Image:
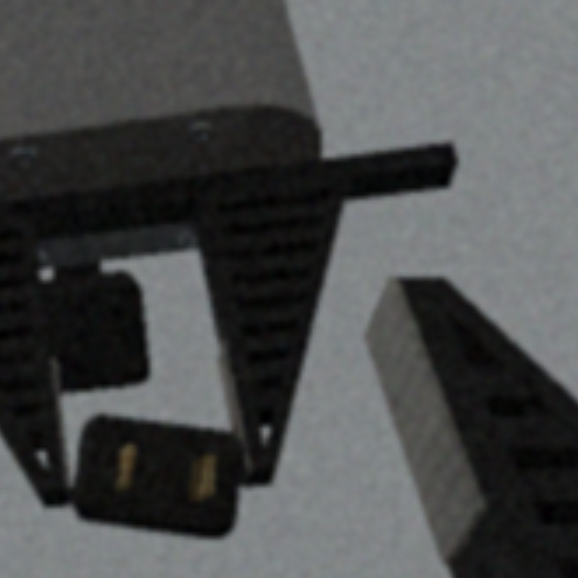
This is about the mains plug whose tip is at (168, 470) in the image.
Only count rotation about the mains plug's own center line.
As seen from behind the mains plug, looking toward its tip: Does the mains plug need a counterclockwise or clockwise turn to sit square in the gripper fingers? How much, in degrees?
14° clockwise
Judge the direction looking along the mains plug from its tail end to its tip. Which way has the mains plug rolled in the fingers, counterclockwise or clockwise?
counterclockwise
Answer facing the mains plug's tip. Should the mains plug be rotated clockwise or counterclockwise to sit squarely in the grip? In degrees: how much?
14° counterclockwise
